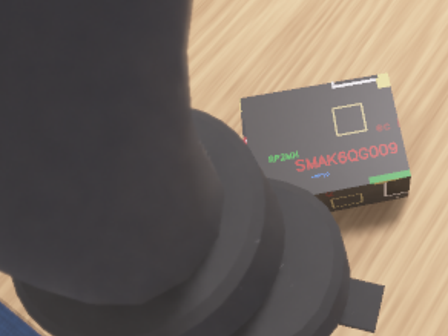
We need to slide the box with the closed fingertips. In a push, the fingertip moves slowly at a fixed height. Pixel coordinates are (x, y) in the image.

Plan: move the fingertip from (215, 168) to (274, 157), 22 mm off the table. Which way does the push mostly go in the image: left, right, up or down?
right

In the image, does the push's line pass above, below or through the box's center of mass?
Through it

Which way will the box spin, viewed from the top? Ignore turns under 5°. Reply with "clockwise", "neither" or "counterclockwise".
neither
